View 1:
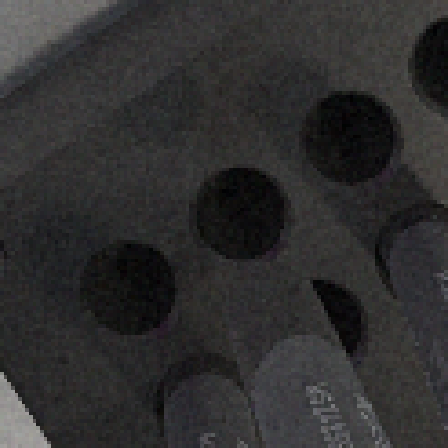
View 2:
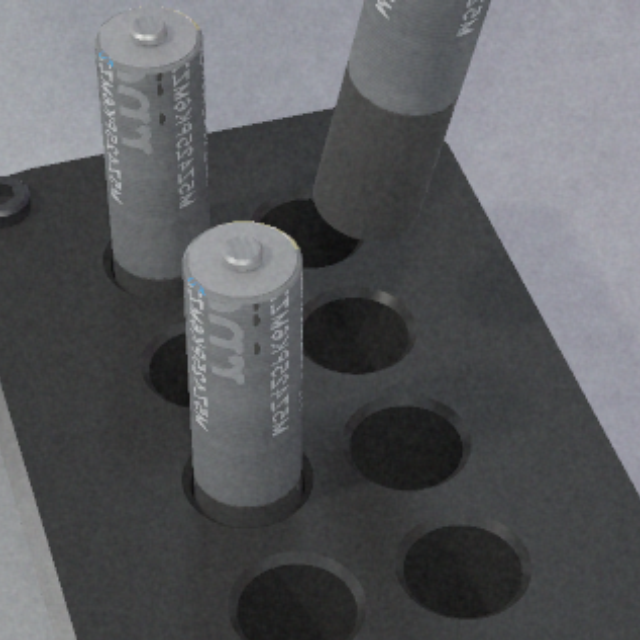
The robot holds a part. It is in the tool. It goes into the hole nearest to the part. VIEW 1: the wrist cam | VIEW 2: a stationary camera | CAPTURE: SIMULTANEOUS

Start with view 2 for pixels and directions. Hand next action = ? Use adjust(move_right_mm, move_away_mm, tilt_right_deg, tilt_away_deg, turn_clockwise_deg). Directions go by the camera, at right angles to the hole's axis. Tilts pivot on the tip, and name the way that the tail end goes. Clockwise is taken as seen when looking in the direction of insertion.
adjust(-0.6, 1.2, -10, 5, 0)
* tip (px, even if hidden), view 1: (271, 313)
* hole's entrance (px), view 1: (241, 217)
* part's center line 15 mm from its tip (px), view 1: (301, 385)
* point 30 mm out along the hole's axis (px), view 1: (279, 402)
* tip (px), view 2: (365, 202)
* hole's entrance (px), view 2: (355, 329)
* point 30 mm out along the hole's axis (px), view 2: (362, 97)
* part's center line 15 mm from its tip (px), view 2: (399, 89)
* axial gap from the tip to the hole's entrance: 18.3 mm
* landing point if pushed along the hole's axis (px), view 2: (360, 338)
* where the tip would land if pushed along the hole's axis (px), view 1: (249, 210)
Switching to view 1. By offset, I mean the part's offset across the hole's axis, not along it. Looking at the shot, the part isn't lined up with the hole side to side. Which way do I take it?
Left
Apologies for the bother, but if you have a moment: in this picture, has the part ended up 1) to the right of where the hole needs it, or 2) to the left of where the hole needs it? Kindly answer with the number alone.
1
